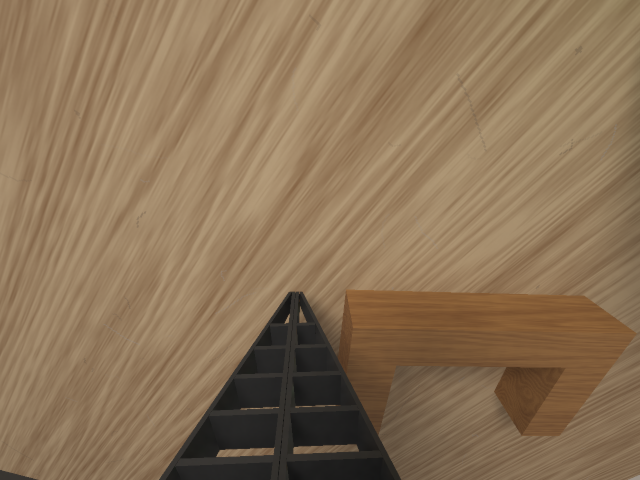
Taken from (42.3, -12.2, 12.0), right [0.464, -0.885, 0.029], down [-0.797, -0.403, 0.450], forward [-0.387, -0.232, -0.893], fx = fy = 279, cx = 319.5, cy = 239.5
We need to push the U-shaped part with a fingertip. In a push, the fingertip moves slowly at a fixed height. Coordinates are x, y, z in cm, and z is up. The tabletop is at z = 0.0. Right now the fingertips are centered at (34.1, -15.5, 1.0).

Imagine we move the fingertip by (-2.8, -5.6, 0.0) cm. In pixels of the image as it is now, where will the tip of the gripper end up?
(361, 368)

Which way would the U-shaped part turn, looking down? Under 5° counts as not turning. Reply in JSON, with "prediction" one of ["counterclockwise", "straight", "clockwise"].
{"prediction": "counterclockwise"}

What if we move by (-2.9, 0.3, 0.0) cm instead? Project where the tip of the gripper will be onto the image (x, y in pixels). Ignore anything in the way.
(268, 336)
